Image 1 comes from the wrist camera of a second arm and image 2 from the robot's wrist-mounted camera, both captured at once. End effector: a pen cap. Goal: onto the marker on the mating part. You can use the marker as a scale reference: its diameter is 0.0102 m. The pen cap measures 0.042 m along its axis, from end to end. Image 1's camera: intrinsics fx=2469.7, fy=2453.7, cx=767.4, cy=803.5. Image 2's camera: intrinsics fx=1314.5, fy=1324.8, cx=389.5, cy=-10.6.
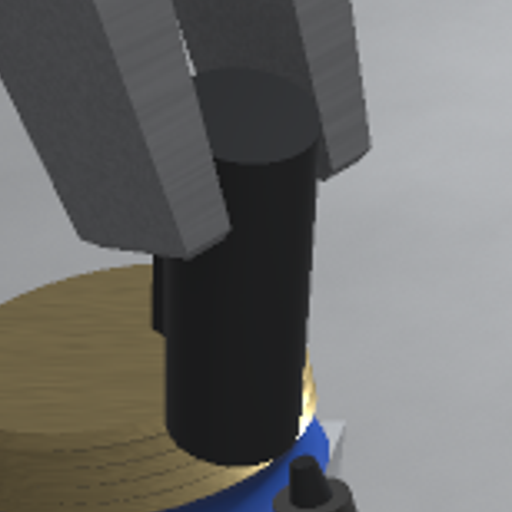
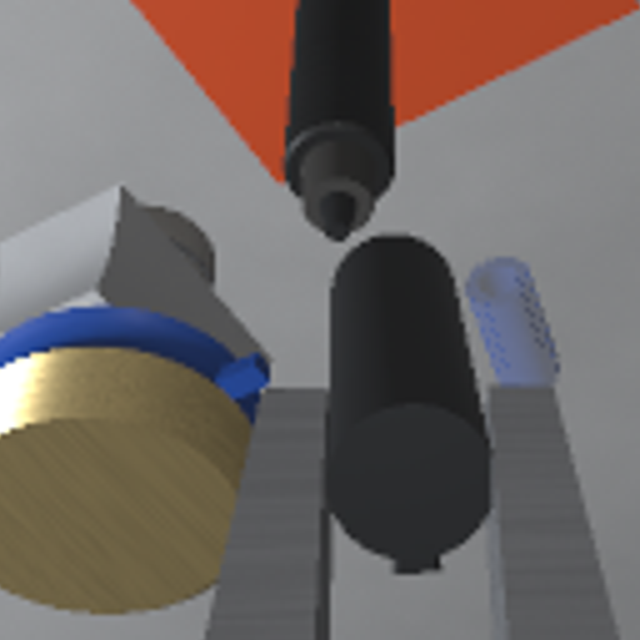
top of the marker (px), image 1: (303,461)
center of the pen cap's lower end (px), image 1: (232,421)
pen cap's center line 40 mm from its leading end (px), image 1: (243,134)
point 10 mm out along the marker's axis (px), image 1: (285,386)
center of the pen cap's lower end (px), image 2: (393,292)
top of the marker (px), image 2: (337,232)
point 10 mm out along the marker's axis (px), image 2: (336,288)
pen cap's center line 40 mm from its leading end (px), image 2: (410,469)
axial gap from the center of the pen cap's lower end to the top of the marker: 8 mm
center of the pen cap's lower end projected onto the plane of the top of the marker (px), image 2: (392,245)
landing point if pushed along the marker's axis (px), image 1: (248,484)
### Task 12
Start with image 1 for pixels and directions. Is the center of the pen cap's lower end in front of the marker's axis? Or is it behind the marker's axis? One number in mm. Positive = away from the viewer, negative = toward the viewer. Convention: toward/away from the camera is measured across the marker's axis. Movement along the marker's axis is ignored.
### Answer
-3
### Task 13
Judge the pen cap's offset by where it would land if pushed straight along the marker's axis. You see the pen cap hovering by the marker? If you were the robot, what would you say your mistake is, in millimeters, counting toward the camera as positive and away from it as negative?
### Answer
+3 mm
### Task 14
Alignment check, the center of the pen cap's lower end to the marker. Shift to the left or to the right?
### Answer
right
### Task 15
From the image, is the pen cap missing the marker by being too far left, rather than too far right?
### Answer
Yes
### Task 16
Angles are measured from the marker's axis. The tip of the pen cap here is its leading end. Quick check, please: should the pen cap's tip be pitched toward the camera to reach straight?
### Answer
Yes
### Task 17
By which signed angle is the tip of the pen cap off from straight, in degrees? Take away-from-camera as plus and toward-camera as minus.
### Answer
+17°
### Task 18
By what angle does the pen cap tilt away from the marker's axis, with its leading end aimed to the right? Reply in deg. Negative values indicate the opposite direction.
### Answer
-12
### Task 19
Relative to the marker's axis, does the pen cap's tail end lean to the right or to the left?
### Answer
right
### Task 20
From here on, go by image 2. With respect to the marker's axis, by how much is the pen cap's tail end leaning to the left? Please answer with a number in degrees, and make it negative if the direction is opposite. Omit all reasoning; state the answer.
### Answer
-1
